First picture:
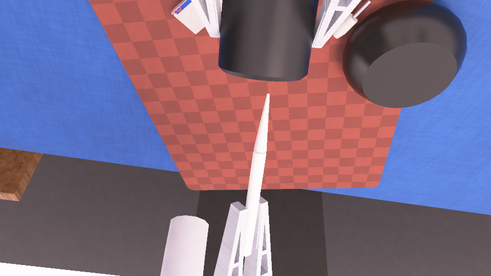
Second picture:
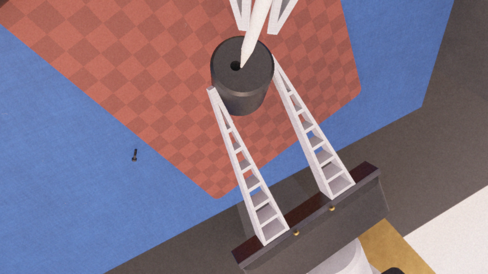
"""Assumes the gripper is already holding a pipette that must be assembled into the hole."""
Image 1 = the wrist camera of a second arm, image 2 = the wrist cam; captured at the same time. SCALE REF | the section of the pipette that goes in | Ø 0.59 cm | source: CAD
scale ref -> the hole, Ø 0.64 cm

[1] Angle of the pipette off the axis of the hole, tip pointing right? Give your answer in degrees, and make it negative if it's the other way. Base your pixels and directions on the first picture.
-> 1.6
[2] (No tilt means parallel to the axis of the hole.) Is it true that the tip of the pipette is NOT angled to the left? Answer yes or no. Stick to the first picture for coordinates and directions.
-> yes
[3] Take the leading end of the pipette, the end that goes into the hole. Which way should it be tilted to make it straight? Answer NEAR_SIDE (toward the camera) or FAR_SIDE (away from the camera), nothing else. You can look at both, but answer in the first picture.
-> NEAR_SIDE
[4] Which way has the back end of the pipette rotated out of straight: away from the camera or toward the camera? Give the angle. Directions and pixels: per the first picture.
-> Toward the camera, 4.0°
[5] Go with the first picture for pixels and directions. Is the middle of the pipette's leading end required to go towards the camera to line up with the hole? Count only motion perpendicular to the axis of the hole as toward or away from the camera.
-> no
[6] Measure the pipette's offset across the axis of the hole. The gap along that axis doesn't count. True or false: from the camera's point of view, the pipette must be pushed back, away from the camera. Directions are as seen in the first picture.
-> True
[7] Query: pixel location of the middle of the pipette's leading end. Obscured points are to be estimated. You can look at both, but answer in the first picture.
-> (268, 93)
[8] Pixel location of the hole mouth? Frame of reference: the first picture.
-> (271, 73)
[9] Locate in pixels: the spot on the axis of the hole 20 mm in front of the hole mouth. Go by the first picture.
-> (266, 117)
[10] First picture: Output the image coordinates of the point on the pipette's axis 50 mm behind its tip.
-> (253, 198)
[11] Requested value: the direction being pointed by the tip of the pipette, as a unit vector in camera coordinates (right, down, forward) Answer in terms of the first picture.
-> [0.13, -0.95, -0.27]
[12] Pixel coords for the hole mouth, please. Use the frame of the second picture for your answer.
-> (235, 65)
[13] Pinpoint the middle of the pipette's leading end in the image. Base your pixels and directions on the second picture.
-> (241, 66)
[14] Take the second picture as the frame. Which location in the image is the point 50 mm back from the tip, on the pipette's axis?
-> (254, 27)
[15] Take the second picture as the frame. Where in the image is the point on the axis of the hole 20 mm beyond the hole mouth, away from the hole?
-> (237, 51)
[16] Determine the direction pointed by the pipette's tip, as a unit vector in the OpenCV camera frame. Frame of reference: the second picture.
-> [-0.12, 0.15, 0.98]
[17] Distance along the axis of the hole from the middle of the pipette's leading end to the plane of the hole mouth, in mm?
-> 8.0 mm
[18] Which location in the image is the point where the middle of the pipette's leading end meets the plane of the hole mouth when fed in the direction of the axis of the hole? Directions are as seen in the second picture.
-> (240, 72)
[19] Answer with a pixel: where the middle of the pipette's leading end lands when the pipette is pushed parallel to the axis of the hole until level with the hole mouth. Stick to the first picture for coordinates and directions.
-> (270, 75)
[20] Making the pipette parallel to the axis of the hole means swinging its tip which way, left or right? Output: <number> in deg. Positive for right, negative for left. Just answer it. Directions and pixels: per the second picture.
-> 3.8
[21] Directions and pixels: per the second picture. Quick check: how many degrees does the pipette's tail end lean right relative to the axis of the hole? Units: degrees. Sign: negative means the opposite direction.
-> 3.8
